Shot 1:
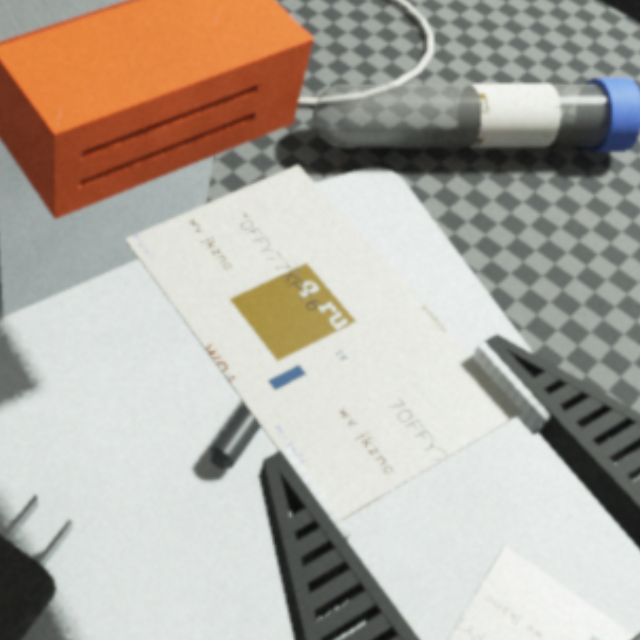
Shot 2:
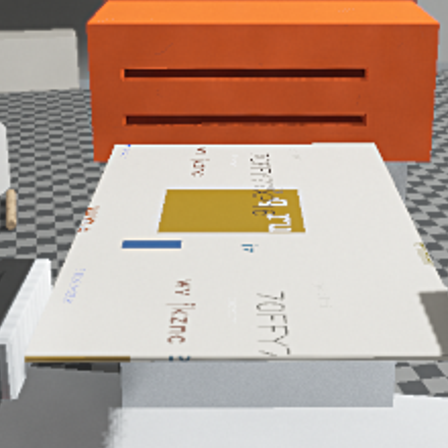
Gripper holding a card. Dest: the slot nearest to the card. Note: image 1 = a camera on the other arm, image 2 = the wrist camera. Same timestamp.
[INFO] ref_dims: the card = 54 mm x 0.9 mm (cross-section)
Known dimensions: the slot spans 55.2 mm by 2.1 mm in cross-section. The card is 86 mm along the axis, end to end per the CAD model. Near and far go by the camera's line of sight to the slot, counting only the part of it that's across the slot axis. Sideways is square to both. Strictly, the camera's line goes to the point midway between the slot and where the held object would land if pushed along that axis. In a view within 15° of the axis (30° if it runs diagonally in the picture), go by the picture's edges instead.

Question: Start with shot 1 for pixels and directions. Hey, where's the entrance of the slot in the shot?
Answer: (170, 148)
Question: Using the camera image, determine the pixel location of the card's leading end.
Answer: (214, 201)
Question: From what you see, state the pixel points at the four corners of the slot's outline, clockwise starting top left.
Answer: (82, 180), (253, 114), (252, 119), (82, 186)
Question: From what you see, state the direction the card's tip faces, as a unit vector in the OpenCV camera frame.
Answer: [-0.51, -0.66, 0.55]
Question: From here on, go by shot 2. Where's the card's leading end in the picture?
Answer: (245, 145)
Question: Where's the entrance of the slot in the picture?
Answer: (244, 119)
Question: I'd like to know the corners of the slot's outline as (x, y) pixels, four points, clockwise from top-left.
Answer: (126, 115), (362, 115), (362, 124), (127, 124)
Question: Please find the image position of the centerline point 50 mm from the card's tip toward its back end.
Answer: (247, 240)
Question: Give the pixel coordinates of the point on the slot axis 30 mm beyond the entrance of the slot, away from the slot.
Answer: (245, 160)
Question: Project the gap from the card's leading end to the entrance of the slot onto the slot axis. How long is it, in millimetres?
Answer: 21.8 mm
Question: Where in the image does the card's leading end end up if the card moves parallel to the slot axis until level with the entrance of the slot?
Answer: (244, 118)
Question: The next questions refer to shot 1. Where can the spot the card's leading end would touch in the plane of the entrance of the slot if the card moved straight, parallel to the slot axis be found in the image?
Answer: (170, 147)
